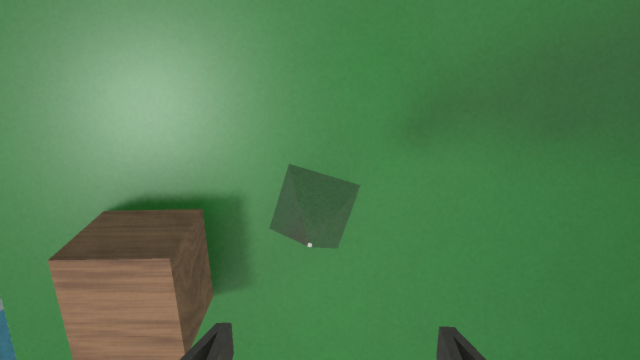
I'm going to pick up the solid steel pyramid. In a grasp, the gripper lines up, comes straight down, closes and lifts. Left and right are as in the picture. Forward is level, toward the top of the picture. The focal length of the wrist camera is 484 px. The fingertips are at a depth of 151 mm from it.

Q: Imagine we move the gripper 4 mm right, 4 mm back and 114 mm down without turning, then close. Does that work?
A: No.

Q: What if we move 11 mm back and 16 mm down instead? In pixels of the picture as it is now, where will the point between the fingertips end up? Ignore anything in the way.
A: (334, 336)

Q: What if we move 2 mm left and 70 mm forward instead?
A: (329, 121)

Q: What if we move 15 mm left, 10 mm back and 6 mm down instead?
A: (289, 351)

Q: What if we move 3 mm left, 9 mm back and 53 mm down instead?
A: (328, 276)

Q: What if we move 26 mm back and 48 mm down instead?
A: (334, 317)

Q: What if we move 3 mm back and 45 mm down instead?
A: (334, 273)

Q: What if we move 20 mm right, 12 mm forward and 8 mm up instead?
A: (403, 326)
